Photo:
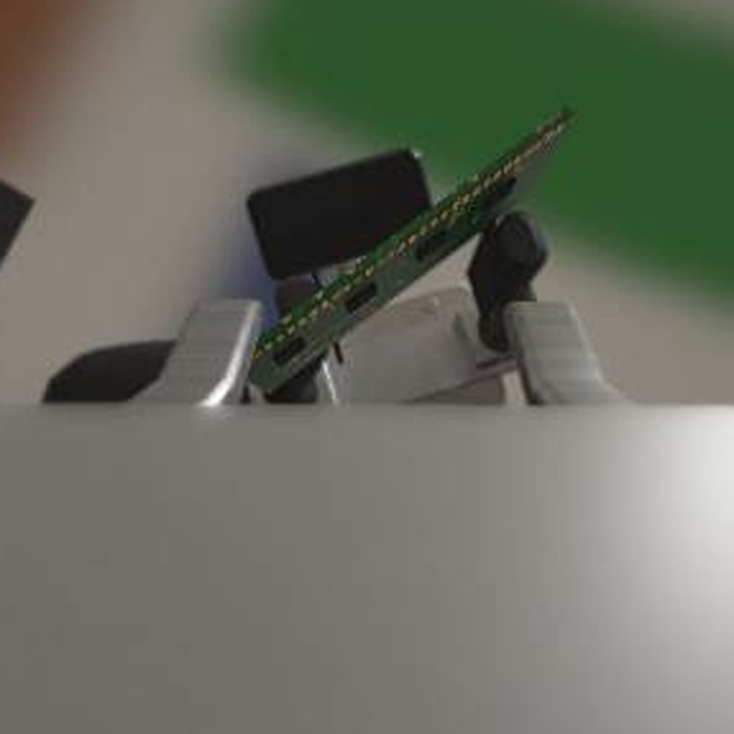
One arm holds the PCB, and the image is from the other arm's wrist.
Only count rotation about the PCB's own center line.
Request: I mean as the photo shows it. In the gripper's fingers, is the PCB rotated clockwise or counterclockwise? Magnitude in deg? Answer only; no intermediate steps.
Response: counterclockwise, 21 degrees
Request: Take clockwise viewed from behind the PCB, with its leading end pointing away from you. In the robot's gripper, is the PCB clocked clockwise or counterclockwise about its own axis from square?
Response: clockwise
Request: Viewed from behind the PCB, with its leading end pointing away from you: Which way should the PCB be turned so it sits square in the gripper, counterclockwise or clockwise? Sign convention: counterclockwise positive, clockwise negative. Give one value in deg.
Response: 21
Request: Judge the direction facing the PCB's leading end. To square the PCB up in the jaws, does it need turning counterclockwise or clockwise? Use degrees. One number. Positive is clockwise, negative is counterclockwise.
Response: 21
